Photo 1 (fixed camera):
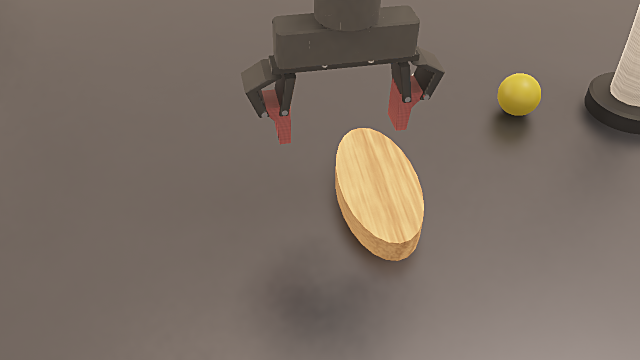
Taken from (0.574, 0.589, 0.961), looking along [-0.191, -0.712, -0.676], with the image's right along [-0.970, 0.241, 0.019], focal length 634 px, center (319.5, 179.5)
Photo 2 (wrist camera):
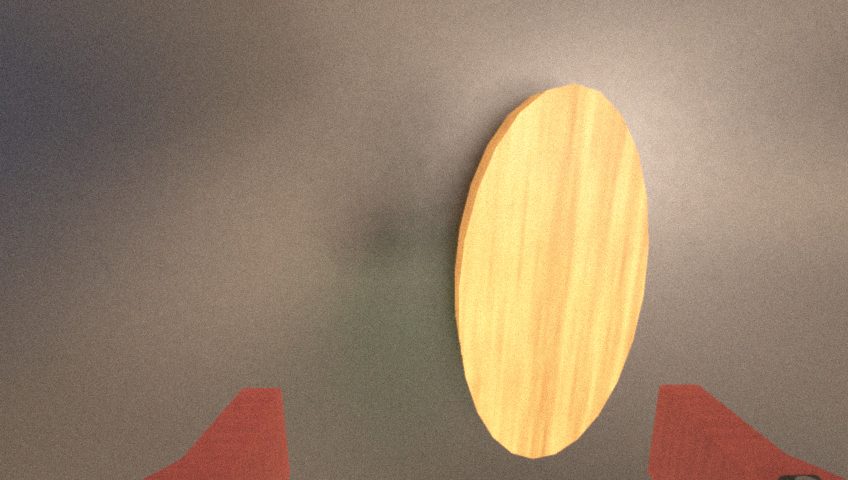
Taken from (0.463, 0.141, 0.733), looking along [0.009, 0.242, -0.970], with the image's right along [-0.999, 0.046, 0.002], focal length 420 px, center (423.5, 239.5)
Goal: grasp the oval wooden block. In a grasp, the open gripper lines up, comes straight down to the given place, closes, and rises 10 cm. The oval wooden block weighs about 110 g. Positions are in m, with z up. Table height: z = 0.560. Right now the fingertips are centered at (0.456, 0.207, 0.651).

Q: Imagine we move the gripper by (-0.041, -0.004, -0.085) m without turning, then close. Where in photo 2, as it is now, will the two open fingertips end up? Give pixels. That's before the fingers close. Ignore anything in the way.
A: (446, 281) and (644, 279)

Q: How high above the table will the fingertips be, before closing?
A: 0.005 m

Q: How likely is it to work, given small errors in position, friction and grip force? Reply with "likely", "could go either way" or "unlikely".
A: likely
